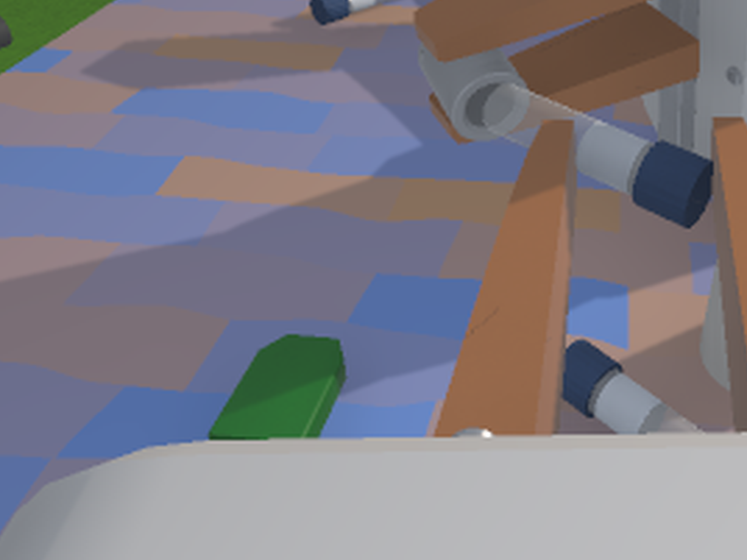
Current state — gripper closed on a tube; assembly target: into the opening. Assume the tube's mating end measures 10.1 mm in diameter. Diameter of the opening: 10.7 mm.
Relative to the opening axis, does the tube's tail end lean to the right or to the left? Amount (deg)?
right, 27°
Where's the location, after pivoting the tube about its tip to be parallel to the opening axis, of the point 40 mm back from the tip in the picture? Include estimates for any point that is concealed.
(586, 241)
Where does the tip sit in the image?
(498, 105)
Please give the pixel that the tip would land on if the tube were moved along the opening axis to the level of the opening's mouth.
(488, 92)
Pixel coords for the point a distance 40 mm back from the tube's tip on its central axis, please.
(674, 183)
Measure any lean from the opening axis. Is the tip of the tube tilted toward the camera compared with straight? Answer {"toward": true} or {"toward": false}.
{"toward": true}
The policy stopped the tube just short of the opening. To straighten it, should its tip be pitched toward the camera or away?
Its tip should be pitched away from the camera.
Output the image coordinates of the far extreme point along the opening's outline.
(502, 124)
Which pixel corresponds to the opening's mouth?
(492, 108)
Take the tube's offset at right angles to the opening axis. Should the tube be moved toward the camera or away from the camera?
away from the camera
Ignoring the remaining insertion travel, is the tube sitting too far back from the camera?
No.
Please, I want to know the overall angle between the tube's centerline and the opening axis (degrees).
30°
